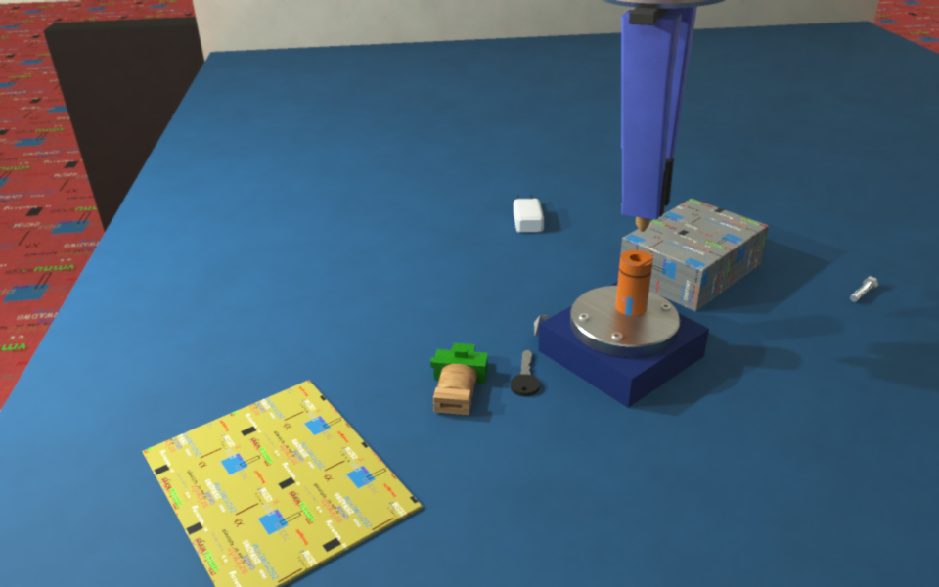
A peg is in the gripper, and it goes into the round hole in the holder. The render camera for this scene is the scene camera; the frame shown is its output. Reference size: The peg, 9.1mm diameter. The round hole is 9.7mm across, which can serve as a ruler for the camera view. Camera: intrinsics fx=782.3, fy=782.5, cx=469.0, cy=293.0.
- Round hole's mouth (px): [636, 257]
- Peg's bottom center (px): [642, 230]
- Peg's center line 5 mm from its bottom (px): [642, 223]
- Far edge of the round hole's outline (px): [637, 254]
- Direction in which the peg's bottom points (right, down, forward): [0.04, 0.85, 0.53]
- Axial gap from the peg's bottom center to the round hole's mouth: 19.5 mm
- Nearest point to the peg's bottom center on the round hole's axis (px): [639, 232]
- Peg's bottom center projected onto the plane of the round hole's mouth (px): [639, 256]
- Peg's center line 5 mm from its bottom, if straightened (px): [643, 224]
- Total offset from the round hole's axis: 2.7 mm
